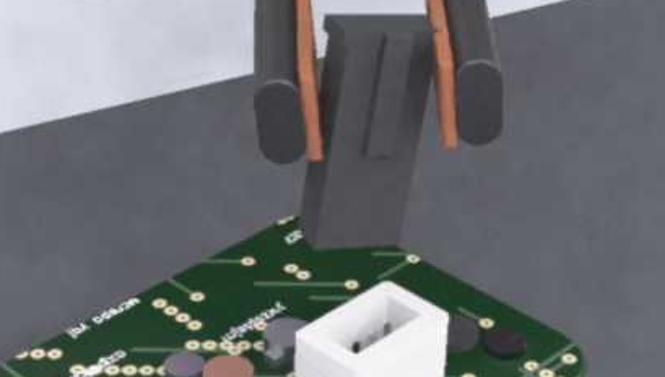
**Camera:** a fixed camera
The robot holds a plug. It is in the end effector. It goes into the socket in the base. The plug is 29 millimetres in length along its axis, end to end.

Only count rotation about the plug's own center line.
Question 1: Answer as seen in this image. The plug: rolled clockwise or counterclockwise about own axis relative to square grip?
Counterclockwise
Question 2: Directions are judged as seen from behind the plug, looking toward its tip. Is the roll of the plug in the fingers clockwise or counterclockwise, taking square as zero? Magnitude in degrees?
Counterclockwise, 23°
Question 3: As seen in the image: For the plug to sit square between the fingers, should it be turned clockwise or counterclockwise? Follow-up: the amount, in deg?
Clockwise, 23°
